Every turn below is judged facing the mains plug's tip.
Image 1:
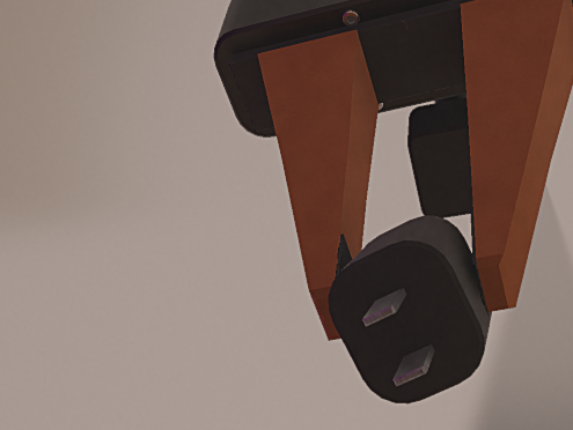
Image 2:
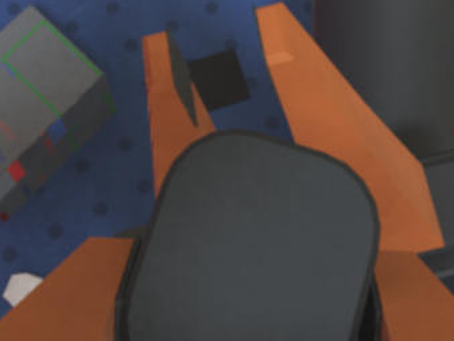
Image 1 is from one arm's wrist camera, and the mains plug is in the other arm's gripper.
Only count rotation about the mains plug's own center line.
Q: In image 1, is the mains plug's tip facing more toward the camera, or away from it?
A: Toward
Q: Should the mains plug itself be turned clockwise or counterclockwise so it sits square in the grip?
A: Clockwise
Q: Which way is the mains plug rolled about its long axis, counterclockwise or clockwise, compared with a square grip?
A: Counterclockwise
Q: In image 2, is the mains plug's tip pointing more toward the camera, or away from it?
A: Away
